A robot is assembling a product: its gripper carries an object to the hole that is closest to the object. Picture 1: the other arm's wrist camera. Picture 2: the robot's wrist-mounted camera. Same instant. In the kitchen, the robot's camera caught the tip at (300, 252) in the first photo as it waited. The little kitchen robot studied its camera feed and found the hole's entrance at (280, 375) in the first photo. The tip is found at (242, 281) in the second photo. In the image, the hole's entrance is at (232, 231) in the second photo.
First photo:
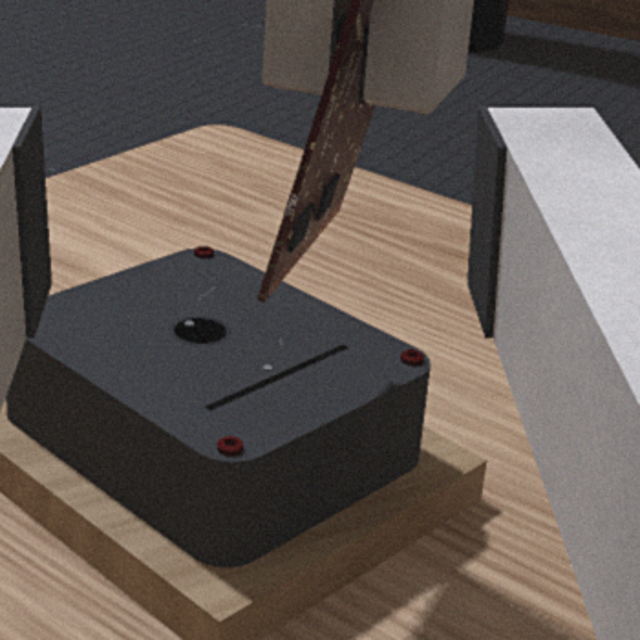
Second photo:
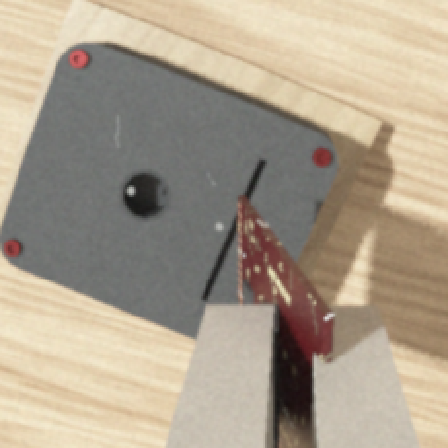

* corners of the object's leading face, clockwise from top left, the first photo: (332, 208), (339, 211), (264, 303), (256, 299)
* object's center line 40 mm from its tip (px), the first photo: (357, 82)
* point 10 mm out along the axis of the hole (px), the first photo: (283, 334)
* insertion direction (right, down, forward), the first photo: [-0.06, 0.93, 0.37]
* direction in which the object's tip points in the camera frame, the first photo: [-0.25, 0.82, 0.51]
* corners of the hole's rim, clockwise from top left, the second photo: (259, 158), (267, 161), (207, 302), (200, 299)
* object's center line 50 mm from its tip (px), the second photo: (295, 379)
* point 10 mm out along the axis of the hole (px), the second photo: (230, 240)
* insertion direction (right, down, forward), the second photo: [0.00, -0.36, 0.93]
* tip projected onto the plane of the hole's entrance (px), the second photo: (248, 248)
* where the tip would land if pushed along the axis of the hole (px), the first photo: (289, 390)
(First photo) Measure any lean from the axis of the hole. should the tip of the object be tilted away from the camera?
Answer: no
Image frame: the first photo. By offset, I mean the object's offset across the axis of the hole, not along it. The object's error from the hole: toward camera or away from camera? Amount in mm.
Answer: Toward camera, 5.8 mm.
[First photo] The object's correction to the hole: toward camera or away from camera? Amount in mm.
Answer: Away from camera, 5.8 mm.
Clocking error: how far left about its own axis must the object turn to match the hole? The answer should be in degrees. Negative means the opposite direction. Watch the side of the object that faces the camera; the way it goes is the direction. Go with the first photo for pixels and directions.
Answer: 23
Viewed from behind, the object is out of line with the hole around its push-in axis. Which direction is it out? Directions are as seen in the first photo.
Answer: Counterclockwise
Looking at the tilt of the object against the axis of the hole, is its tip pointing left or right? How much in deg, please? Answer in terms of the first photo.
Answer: left, 12 deg
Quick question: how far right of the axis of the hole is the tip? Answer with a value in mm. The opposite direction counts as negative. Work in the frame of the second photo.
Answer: 4.1
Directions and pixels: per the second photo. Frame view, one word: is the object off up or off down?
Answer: down
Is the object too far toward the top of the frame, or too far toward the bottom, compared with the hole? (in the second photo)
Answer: Too far toward the bottom
